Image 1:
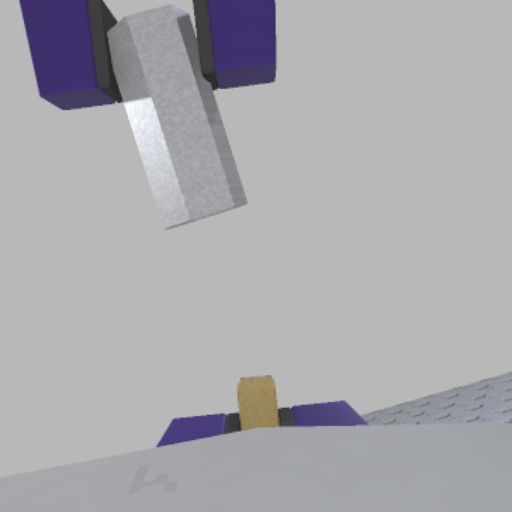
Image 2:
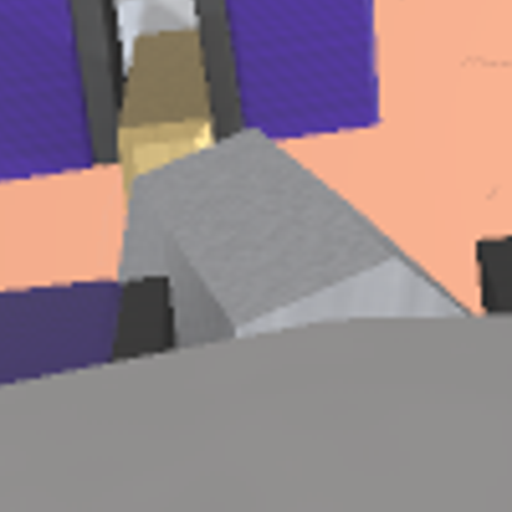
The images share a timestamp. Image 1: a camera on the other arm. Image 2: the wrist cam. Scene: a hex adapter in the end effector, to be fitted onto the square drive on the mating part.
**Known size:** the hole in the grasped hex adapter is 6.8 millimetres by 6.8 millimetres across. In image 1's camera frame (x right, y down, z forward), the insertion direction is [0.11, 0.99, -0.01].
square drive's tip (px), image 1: [255, 378]
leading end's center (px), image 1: [206, 217]
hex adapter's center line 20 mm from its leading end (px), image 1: [169, 99]
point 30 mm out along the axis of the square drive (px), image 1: [235, 201]
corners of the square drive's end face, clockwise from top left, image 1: [240, 377], [270, 374], [271, 380], [239, 383]
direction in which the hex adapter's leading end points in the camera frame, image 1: [0.30, 0.95, 0.05]
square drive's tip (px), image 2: [167, 173]
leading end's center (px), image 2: [232, 256]
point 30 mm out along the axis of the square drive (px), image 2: [152, 333]
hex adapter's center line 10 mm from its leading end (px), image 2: [267, 300]
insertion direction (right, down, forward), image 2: [0.00, -0.07, 1.00]
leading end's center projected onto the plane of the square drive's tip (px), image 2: [232, 121]
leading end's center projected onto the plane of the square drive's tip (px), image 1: [225, 385]
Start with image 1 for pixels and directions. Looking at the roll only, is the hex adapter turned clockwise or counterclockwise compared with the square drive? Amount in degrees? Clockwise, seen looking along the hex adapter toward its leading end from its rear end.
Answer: 16.1° clockwise
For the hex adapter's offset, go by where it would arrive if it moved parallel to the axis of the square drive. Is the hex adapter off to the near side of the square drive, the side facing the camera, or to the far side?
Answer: near
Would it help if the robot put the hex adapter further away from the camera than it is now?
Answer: Yes
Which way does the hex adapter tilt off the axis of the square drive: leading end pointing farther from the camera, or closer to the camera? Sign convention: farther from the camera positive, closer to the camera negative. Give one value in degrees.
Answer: 3.9
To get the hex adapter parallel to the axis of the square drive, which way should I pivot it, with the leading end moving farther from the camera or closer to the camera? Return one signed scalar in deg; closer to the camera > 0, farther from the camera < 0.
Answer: 3.9
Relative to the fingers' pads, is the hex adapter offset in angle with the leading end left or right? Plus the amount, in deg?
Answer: 10.7° right
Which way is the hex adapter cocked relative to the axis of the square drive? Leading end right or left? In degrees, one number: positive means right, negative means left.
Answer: 11.0
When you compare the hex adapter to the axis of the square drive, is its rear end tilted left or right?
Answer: left
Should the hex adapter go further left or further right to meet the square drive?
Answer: right
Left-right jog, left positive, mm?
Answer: -5.0 mm
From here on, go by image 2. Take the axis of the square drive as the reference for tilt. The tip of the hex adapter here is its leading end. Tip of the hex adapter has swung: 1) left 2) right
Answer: 1
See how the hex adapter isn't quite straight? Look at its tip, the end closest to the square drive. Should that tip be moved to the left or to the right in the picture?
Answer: Right
